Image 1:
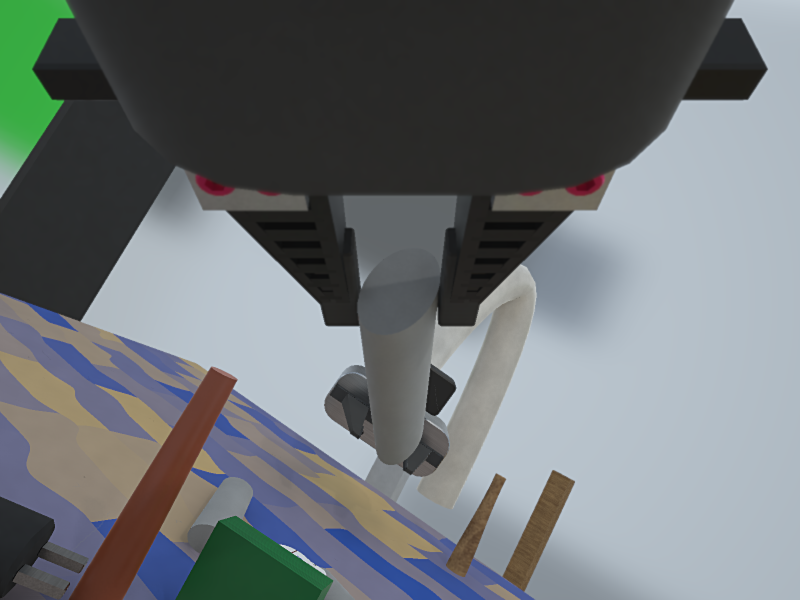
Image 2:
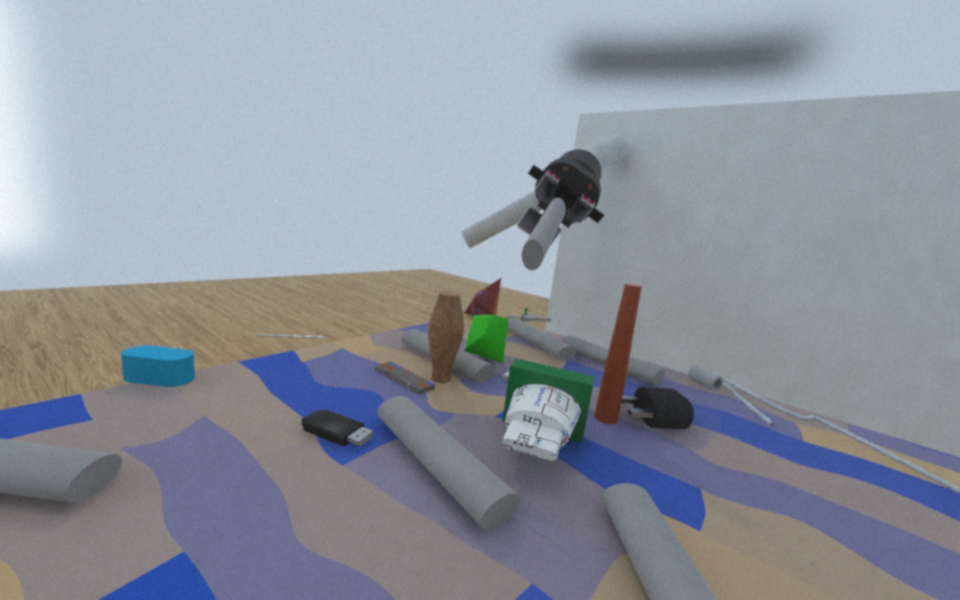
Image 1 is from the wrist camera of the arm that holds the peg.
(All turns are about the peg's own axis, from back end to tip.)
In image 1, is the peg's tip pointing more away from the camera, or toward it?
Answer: away
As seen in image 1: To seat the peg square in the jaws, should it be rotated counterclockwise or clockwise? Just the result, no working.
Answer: counterclockwise
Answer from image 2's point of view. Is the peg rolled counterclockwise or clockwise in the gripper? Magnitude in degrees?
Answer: 30° counterclockwise
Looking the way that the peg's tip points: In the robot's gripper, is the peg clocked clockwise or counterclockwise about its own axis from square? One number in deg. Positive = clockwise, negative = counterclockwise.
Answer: 30
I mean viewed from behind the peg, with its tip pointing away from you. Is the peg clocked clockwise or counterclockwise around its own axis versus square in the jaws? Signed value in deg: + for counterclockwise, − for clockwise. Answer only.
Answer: -30
